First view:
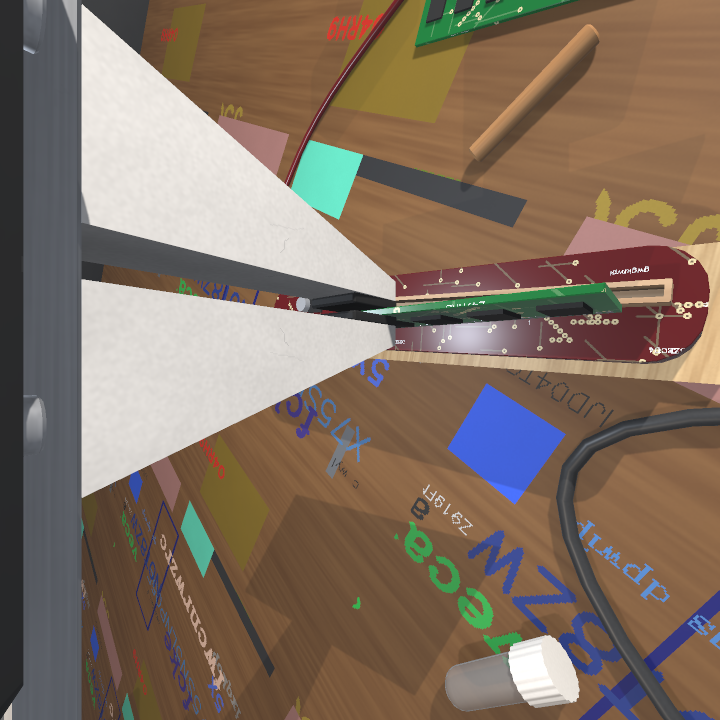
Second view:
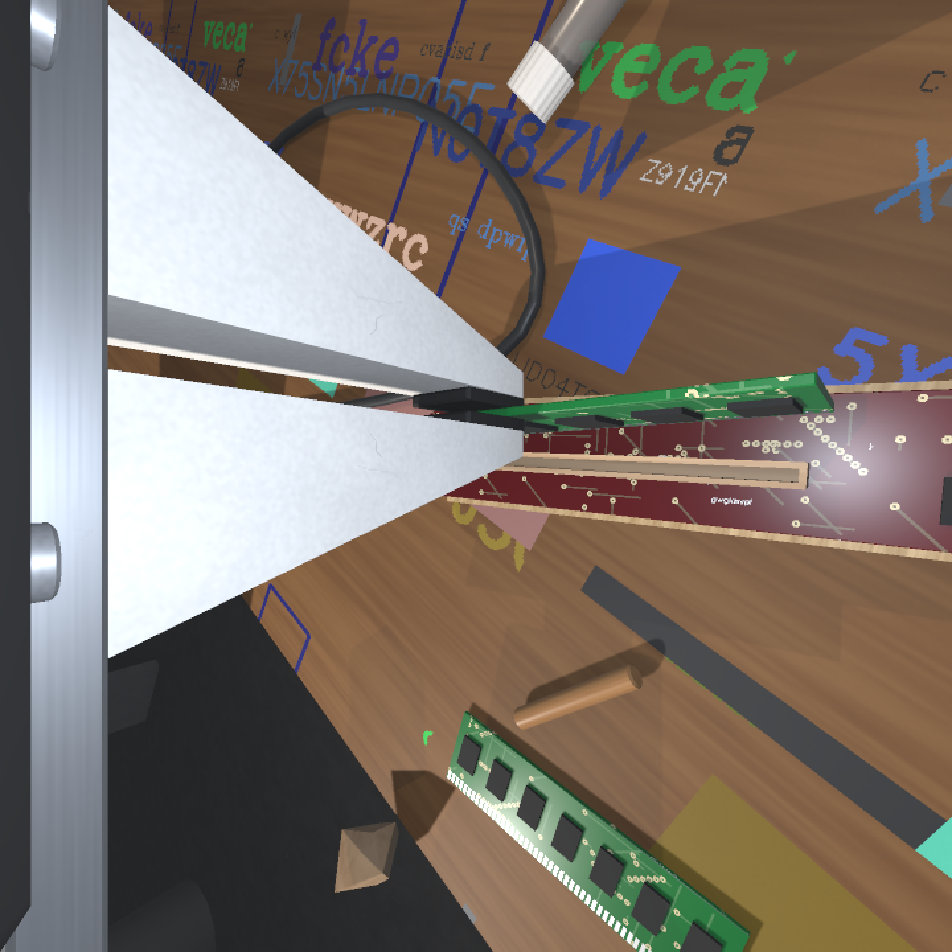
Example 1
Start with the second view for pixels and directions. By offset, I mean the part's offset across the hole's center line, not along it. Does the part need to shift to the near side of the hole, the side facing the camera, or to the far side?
far
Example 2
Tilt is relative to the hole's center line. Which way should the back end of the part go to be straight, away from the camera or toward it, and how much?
Toward the camera, 2 degrees.
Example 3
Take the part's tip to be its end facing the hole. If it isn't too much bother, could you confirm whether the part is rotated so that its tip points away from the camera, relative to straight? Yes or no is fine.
No
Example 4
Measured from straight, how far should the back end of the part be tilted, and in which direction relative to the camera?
2°, toward the camera
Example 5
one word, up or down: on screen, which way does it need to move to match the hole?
down
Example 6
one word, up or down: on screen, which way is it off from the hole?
up
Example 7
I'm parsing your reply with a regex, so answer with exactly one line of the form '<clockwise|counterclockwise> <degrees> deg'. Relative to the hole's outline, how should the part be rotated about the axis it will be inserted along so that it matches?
clockwise 4 deg
